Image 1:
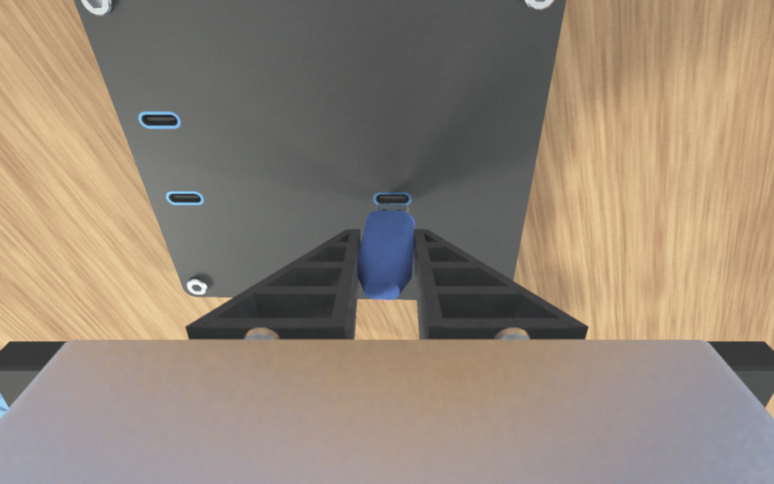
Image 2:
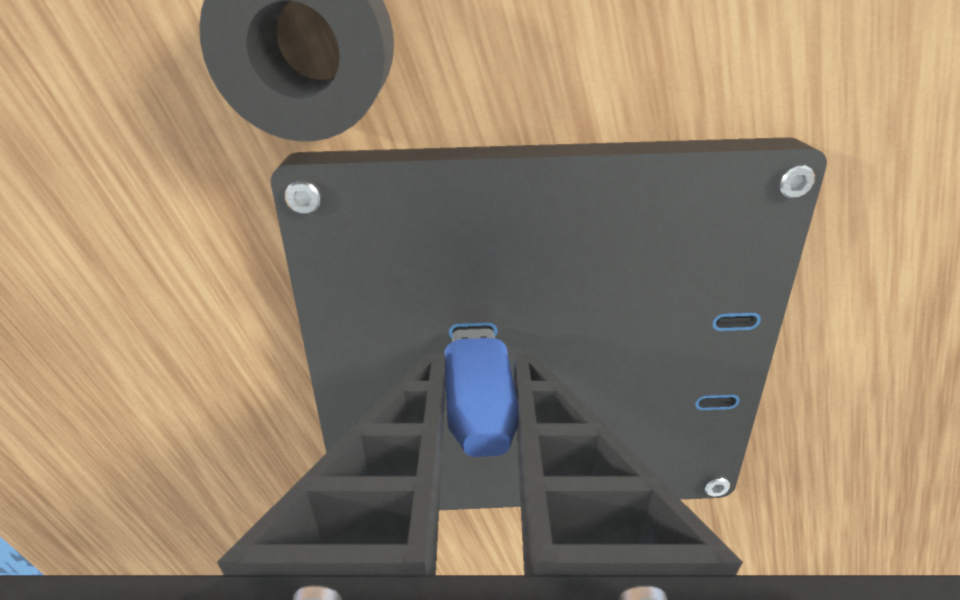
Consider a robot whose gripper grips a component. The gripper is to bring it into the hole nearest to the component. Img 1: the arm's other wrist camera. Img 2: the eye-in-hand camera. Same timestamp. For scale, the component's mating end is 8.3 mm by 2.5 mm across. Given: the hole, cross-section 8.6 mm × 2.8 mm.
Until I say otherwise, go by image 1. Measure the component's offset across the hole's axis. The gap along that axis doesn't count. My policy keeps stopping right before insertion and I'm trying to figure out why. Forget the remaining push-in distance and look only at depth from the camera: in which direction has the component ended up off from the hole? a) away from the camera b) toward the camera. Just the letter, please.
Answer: a

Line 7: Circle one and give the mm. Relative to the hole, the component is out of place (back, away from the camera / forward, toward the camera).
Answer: Back, away from the camera, 1.0 mm

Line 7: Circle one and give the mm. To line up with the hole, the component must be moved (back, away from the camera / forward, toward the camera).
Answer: Forward, toward the camera, 1.0 mm

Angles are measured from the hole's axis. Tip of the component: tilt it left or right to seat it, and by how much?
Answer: Left by 2°
